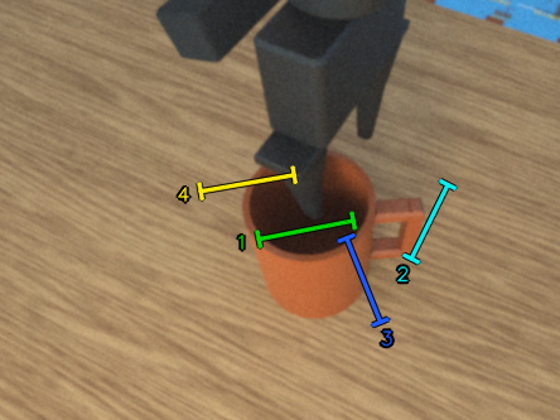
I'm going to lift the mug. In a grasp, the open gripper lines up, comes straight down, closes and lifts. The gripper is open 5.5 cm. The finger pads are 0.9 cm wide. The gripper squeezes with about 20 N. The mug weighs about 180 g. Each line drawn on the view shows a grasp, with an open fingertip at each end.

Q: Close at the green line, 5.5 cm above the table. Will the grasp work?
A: No.
